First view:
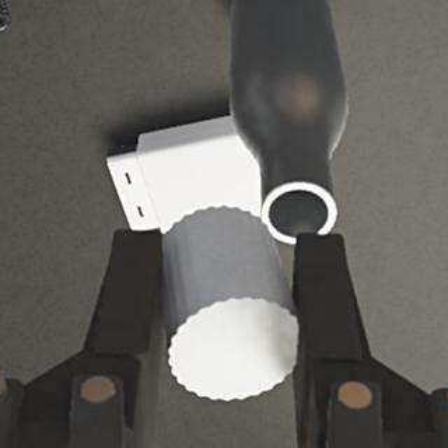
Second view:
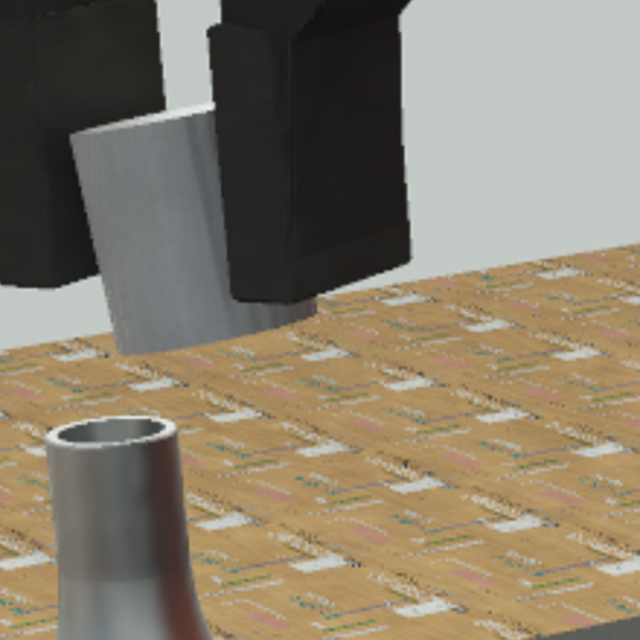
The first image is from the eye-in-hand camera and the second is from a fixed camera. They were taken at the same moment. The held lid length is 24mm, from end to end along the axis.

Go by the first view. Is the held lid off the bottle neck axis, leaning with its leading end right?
No
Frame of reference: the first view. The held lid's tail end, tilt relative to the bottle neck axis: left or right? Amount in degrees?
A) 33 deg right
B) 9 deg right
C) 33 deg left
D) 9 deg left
B
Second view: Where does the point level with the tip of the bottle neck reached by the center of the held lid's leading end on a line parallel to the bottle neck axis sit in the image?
[228, 439]
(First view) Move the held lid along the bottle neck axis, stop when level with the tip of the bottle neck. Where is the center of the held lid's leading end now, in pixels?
[217, 213]
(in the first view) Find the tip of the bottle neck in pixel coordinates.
[298, 214]
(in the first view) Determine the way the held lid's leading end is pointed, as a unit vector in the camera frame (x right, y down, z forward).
[-0.14, -0.46, 0.87]
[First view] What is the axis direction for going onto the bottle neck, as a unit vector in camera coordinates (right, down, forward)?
[0.02, -0.45, 0.89]
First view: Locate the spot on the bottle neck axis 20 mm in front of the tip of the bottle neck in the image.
[304, 283]
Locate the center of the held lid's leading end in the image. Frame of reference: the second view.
[218, 332]
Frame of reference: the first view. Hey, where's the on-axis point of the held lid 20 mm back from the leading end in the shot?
[233, 332]
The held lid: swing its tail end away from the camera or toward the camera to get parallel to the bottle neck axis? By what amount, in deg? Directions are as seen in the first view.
Toward, 1 deg
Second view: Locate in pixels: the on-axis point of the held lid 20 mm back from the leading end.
[178, 150]
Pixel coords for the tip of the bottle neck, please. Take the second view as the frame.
[111, 431]
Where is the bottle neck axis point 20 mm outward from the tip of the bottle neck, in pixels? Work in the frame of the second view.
[93, 253]
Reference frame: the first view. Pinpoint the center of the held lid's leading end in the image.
[215, 253]
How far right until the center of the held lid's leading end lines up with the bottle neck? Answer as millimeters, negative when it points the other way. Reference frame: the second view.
-12.7
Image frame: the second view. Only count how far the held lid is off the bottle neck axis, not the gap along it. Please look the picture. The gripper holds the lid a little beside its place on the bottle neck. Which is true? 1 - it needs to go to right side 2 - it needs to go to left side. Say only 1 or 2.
2
